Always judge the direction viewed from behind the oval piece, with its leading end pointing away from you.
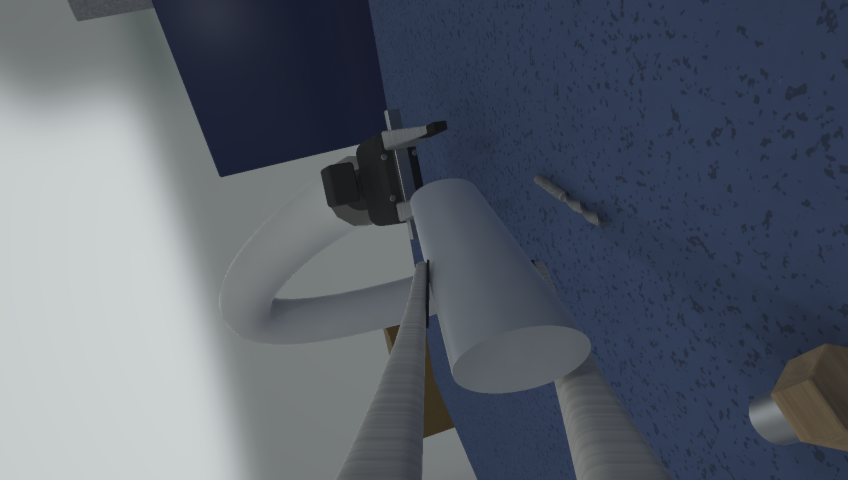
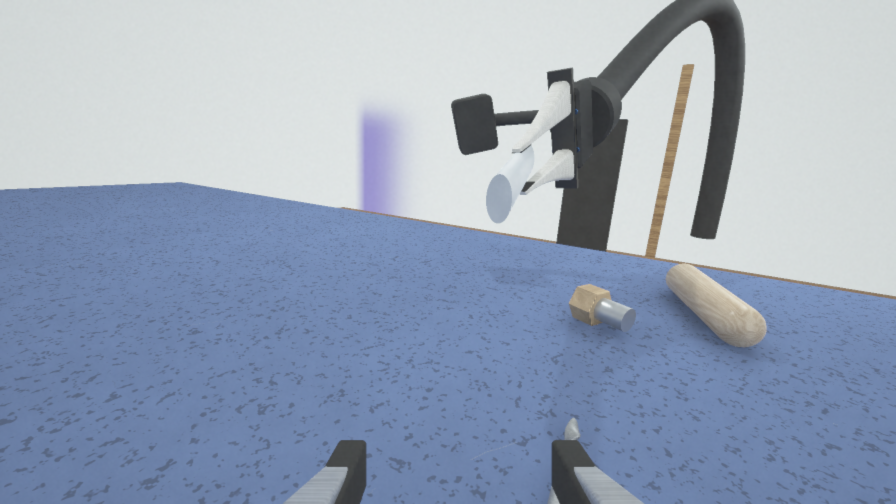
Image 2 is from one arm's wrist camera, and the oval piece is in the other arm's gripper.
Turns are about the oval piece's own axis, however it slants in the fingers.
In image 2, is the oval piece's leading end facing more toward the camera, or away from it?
Toward
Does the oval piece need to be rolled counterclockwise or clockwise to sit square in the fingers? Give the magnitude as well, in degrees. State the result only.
Clockwise, 10°
